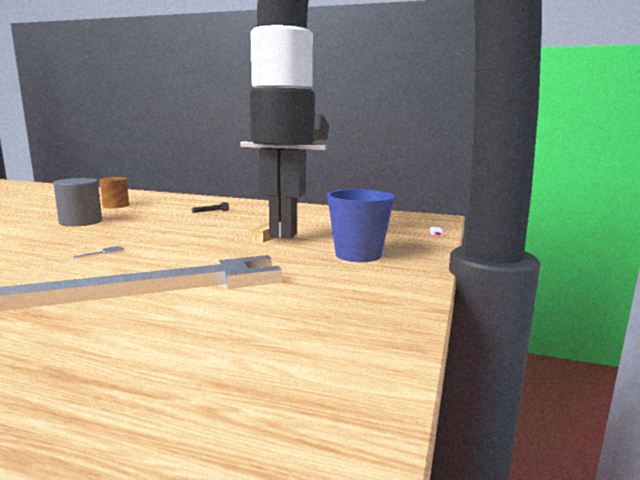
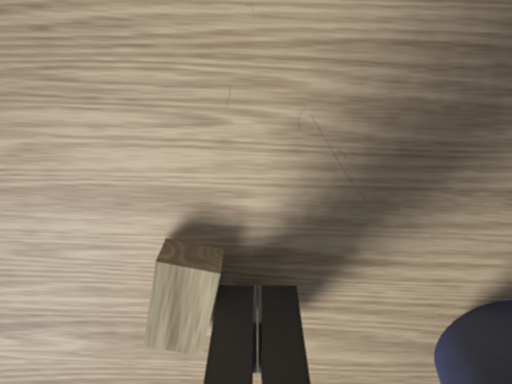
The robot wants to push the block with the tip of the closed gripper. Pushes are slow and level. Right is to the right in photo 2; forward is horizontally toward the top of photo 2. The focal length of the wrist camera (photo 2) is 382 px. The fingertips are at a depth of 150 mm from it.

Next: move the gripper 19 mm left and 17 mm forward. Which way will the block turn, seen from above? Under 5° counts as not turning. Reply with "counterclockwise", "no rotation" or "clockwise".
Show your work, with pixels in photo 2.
The push goes from (257, 309) to (208, 273).
In photo 2, it goes mostly left.
The center of mass is at (183, 297).
The push's line passes above the center of mass.
Pushing left, above the center of mass, turns it counterclockwise.
Answer: counterclockwise
